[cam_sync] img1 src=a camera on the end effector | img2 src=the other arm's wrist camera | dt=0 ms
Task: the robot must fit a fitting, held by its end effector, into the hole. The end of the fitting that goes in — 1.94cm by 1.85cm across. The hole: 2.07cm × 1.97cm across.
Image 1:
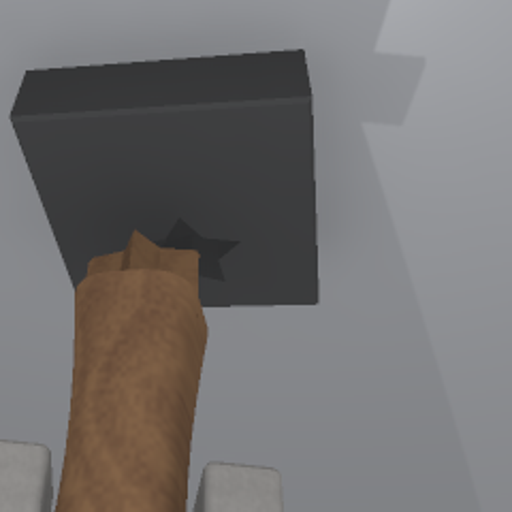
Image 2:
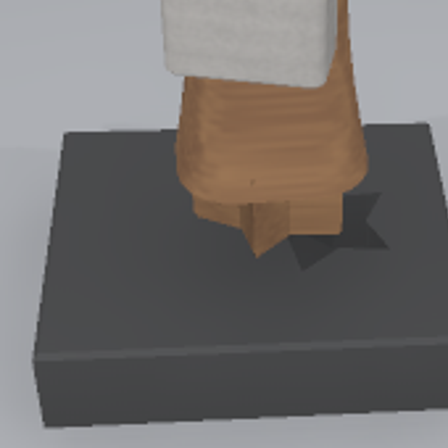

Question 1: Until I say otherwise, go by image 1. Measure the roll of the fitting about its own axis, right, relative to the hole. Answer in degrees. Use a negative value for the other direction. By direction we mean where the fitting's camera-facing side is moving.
-3
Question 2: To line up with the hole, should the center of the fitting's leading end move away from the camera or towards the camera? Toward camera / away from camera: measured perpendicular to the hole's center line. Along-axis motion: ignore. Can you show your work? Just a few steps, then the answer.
Image 1: tip at (147, 264), hole at (187, 255)
Image 2: tip at (272, 211), hole at (322, 222)
Let g be the gap along the axis, d the offset away from image 1's camera, and s the offset to the right in image 1
s ≈ -7.0 mm
In image 1 it looks 2.0 mm out along the axis: 0.81 g + 0.58 d + 0.02 s = 2.0
In image 2 it looks -6.5 mm across the axis (right is positive): 0.99 d + 0.12 s = -6.5
Solving: g = 6.7 mm, d = -5.7 mm
=> away
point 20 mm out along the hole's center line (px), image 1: (182, 360)
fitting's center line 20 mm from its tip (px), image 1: (136, 380)
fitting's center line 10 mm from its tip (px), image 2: (271, 149)
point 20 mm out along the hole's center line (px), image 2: (323, 99)
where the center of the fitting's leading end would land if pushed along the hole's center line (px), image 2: (273, 250)
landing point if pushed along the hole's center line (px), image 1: (150, 232)
